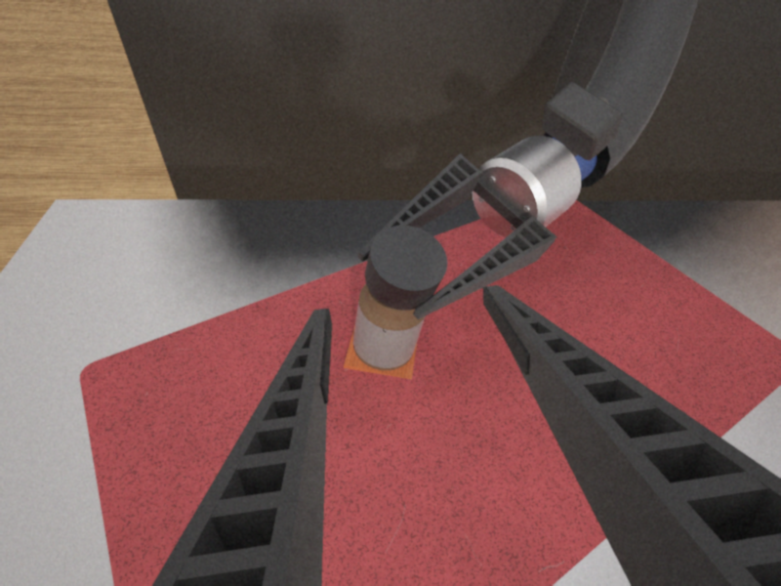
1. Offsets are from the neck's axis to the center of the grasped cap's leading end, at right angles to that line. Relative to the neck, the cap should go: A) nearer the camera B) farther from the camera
B
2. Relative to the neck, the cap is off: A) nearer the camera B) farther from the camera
A
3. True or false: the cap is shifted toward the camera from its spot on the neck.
True
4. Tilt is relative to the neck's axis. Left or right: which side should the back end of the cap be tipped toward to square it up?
Left
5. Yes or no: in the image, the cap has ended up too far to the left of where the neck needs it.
No
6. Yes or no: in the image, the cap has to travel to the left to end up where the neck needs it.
Yes
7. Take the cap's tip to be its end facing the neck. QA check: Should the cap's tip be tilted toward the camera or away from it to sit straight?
The tip should be tilted 11° toward the camera.
